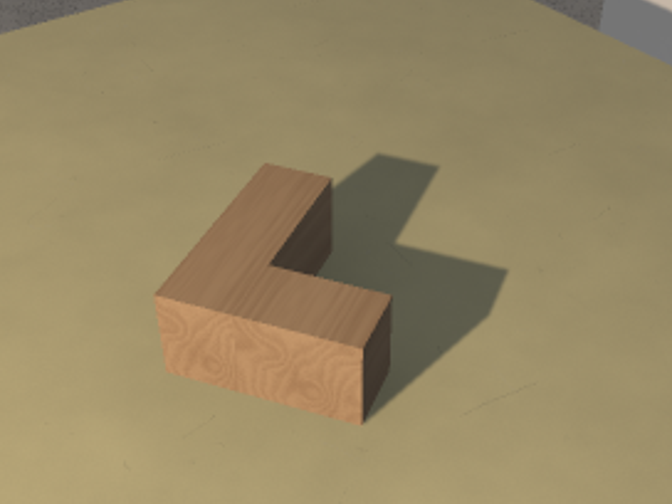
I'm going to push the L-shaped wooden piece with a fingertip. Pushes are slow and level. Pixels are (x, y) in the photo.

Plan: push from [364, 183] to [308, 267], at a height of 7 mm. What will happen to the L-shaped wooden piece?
It slides along with almost no turn.
